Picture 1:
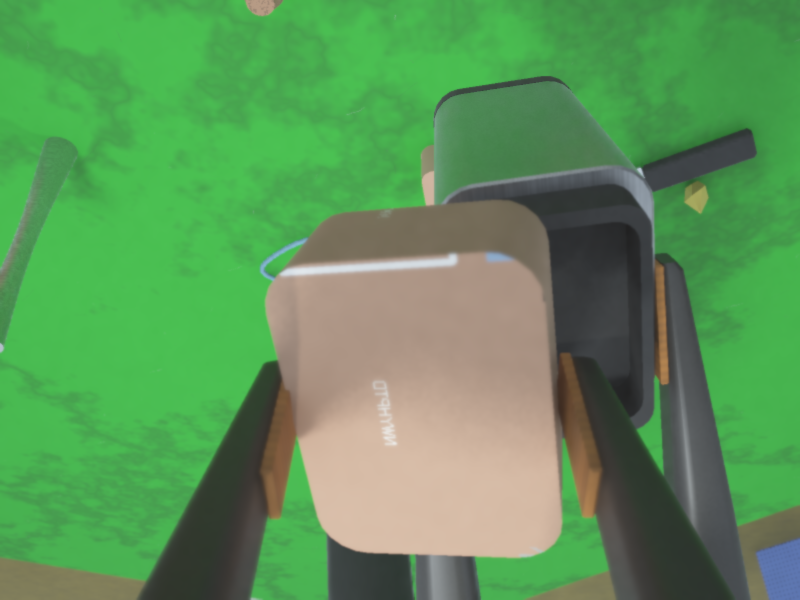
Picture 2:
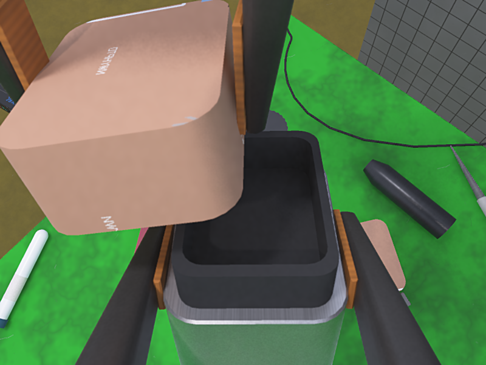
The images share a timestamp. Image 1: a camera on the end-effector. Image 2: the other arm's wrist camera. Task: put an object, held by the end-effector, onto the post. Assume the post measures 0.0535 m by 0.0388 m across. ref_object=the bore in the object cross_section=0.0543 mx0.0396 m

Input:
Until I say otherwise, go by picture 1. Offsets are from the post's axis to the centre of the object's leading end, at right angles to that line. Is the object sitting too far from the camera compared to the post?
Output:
No
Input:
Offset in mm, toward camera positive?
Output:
7.3 mm
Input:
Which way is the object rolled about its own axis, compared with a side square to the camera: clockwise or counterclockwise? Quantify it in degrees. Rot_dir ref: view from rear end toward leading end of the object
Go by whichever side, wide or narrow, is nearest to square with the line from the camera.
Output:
Counterclockwise, 21.7°
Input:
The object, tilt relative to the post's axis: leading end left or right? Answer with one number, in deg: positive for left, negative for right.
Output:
-8.8
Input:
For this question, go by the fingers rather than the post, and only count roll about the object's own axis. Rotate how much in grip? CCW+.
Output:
-7.1°
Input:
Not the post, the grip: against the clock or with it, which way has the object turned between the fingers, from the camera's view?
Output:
against
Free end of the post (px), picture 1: (558, 334)
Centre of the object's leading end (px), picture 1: (439, 349)
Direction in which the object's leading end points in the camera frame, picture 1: [0.20, -0.44, 0.88]
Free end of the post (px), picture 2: (254, 191)
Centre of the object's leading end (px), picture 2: (160, 144)
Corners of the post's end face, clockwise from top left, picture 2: (190, 132), (316, 130), (343, 275), (167, 276)
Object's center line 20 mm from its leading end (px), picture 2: (134, 75)
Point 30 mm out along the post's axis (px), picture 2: (252, 94)
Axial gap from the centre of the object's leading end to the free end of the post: 11.4 mm
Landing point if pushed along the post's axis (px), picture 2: (166, 176)
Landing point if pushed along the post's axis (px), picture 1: (439, 321)
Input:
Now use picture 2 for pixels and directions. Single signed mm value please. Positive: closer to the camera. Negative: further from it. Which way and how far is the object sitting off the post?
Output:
-9.6
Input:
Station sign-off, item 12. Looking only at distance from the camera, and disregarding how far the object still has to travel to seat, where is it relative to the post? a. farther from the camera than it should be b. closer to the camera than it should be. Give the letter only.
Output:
a
